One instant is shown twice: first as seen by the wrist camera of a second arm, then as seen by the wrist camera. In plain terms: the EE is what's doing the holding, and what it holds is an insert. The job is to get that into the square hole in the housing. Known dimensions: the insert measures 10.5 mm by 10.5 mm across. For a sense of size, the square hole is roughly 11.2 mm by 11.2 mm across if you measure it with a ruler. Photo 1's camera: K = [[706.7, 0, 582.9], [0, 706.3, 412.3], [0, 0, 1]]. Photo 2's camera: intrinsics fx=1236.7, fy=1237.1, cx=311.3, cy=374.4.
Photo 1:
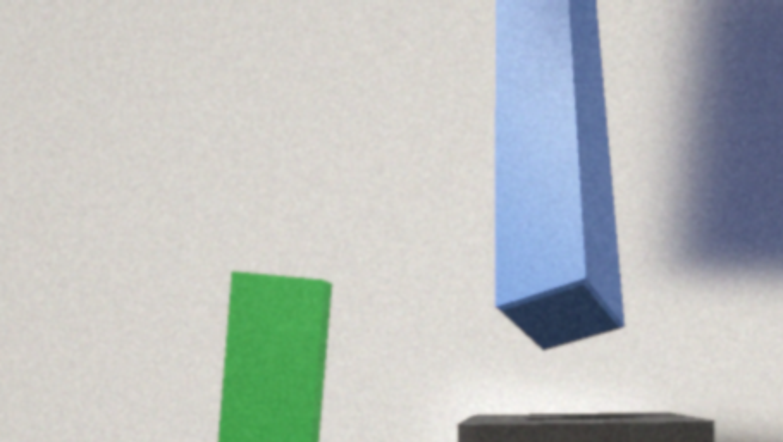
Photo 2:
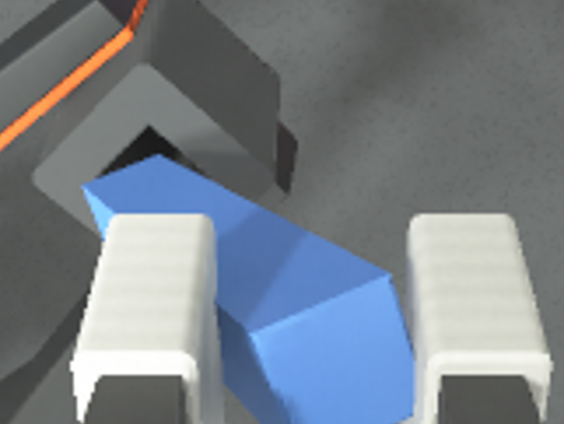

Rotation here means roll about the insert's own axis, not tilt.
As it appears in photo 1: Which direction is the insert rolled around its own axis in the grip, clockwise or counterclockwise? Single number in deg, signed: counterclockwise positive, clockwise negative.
-19

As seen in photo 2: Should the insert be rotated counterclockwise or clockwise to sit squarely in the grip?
Clockwise

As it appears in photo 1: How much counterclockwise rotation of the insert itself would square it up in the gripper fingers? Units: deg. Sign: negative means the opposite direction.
19

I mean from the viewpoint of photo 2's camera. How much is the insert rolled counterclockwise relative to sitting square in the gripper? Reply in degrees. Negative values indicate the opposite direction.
19
